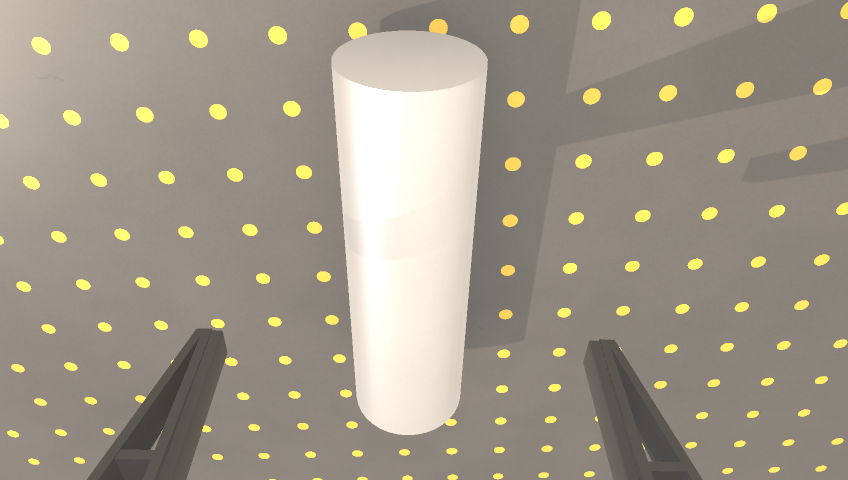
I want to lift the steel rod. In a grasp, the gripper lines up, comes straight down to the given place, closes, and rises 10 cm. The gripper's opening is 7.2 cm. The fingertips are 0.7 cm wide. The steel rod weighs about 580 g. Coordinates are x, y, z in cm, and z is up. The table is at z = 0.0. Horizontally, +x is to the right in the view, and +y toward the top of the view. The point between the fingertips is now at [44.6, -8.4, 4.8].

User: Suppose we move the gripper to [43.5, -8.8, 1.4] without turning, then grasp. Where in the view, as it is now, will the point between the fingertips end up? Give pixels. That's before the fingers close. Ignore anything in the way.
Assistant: [365, 254]

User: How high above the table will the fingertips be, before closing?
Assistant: 1.4 cm

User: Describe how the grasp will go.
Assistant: It's held firmly, and lifts cleanly.

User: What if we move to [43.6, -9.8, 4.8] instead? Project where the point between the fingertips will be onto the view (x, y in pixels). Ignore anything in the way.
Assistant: [362, 391]

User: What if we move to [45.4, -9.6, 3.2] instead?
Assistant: [446, 329]

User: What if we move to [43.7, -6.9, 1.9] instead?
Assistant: [367, 202]

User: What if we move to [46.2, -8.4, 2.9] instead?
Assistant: [483, 283]

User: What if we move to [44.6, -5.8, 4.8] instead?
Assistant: [403, 245]

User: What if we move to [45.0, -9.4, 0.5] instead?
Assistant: [428, 249]
